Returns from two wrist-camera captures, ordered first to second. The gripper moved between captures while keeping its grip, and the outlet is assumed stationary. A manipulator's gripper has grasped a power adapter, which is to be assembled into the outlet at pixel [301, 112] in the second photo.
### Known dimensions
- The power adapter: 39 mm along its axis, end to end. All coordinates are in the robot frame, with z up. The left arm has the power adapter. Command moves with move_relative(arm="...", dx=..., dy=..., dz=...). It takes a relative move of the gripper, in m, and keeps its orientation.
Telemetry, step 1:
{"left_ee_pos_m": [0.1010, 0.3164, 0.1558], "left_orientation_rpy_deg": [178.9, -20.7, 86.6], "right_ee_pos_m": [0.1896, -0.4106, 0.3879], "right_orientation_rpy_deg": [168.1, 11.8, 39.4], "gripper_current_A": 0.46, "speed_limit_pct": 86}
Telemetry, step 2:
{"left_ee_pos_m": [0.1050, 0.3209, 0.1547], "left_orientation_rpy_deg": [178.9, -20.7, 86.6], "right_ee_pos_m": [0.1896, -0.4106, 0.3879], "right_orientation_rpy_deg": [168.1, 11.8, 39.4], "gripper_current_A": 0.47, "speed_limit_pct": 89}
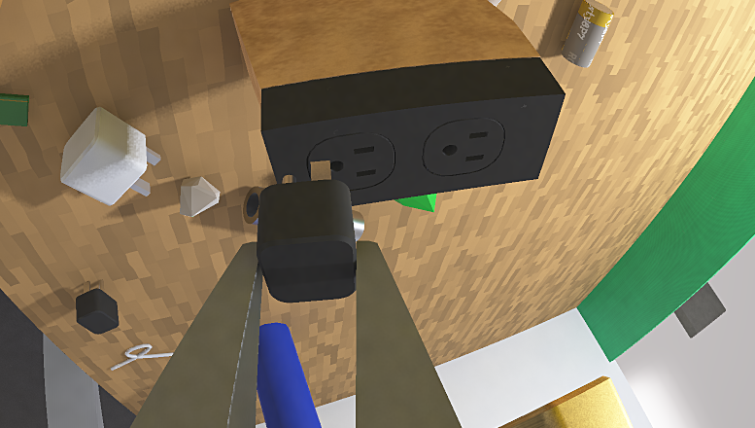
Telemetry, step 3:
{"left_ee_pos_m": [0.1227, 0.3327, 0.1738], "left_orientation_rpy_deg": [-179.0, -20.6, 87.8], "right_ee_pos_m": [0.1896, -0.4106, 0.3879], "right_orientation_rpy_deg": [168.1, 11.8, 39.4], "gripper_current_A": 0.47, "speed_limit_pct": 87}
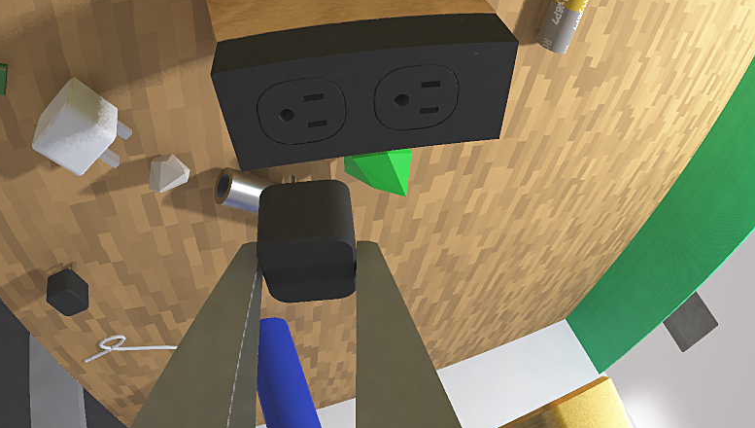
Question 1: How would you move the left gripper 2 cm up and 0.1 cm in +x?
move_relative(arm="left", dx=0.0010, dy=0.0000, dz=0.0200)
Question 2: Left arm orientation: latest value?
[-179.0, -20.6, 87.8]
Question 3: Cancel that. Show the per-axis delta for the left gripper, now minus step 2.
[0.0177, 0.0118, 0.0191]
